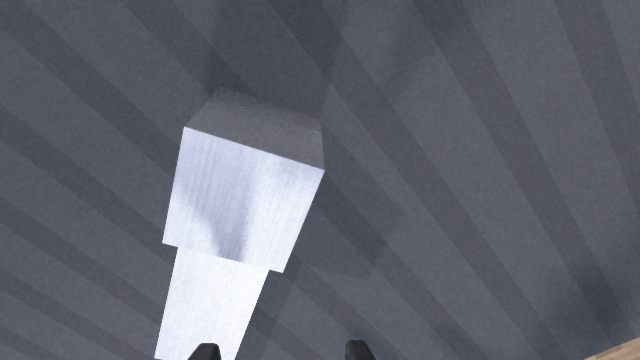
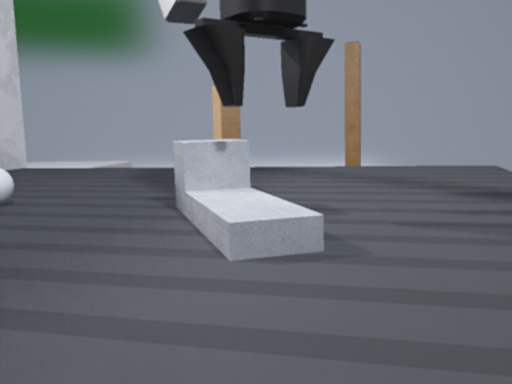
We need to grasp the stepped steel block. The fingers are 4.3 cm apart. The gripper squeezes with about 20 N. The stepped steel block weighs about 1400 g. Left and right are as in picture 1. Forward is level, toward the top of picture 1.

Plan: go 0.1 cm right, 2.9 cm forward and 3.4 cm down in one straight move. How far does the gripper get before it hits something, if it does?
About 2.8 cm
